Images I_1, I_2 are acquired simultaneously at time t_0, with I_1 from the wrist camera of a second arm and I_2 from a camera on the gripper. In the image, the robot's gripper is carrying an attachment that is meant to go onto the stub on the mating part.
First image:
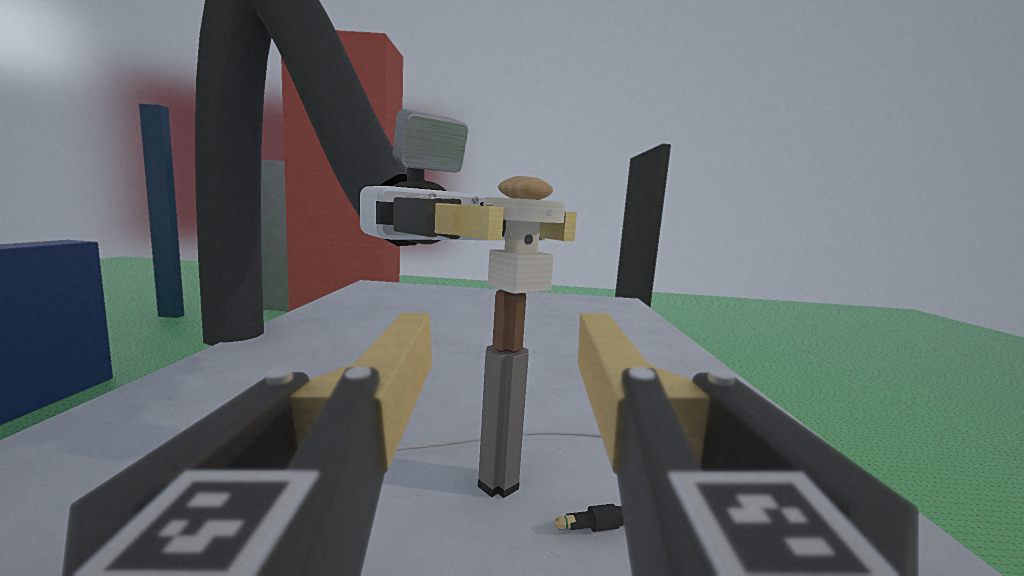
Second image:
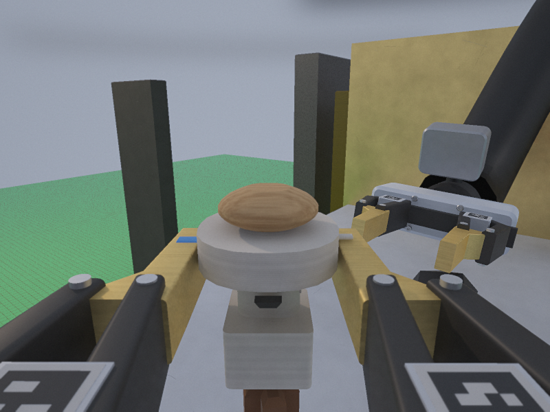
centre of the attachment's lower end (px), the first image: (518, 287)
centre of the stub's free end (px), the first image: (511, 290)
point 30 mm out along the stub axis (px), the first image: (514, 239)
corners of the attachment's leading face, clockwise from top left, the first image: (486, 284), (523, 282), (552, 290), (513, 293)
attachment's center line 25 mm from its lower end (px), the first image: (521, 244)
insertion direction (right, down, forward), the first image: [-0.06, 0.98, 0.18]
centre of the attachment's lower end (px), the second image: (269, 359)
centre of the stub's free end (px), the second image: (270, 380)
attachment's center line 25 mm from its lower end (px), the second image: (268, 295)
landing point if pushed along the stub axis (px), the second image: (269, 367)
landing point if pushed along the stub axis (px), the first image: (518, 292)

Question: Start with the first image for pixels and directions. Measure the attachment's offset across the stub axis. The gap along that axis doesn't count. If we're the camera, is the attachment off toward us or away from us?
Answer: toward us

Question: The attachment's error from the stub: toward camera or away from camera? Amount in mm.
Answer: Toward camera, 5 mm.

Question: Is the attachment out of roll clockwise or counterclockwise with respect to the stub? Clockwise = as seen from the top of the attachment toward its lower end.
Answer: clockwise

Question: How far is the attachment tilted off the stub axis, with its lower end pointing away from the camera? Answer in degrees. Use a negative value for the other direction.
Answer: 0
